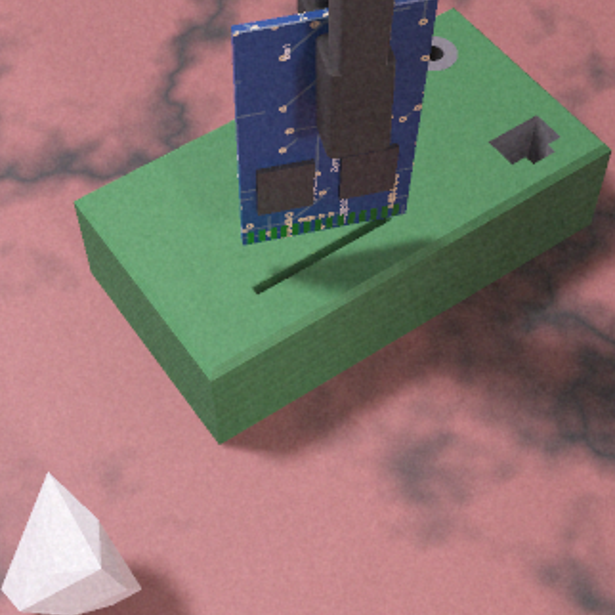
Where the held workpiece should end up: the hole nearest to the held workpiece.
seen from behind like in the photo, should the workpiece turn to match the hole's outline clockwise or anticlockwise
anticlockwise
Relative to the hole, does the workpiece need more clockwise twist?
No.
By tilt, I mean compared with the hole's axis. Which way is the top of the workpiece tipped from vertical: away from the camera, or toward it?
toward
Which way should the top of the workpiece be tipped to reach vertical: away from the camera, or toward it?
away
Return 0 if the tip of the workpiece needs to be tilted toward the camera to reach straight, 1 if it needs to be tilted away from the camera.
0
